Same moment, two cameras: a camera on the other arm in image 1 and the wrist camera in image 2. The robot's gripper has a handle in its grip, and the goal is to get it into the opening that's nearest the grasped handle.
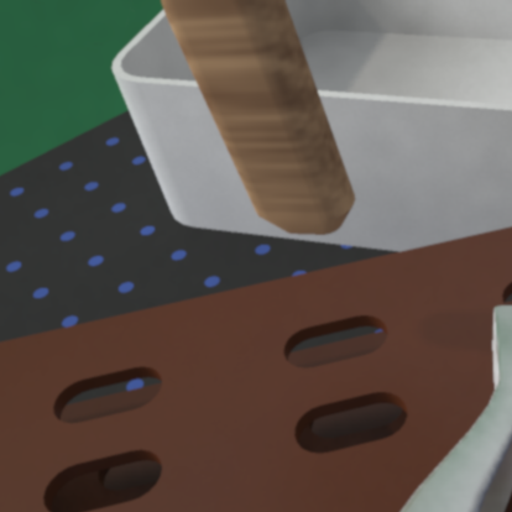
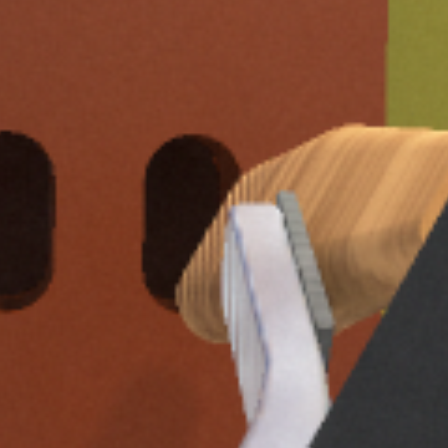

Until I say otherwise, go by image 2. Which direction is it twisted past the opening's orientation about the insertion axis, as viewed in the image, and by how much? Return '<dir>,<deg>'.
clockwise,30

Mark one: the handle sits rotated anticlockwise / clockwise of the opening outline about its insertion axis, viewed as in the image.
clockwise

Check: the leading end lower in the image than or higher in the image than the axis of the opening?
lower

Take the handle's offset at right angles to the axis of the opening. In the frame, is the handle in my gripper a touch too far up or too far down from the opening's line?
down

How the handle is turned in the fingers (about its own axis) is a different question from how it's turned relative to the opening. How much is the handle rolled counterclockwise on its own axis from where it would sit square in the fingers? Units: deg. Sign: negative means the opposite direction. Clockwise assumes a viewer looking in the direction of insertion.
-30

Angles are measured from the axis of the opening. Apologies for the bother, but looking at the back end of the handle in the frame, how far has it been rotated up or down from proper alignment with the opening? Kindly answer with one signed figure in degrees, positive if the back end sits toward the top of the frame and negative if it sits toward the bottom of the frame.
+6°

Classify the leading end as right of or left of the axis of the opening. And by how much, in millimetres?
right, 2.0 mm

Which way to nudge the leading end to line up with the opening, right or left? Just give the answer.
left

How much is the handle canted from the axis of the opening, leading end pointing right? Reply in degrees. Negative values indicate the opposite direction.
-3
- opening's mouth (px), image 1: x=335, y=340
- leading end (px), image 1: x=313, y=224
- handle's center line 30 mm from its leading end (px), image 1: x=241, y=46
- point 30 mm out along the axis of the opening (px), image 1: x=295, y=201
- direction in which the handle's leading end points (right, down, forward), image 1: [0.20, 0.69, 0.69]
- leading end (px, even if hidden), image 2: x=240, y=256
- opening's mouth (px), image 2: x=192, y=225
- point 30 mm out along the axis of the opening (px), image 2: x=226, y=242
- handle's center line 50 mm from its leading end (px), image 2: x=373, y=224
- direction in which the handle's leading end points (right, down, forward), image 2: [-0.02, 0.04, 1.00]
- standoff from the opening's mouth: 23.7 mm
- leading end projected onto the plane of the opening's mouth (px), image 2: x=212, y=241
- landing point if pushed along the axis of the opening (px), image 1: x=342, y=330

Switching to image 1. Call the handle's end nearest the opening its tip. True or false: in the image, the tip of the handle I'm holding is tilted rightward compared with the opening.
True

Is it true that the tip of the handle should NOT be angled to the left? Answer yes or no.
no
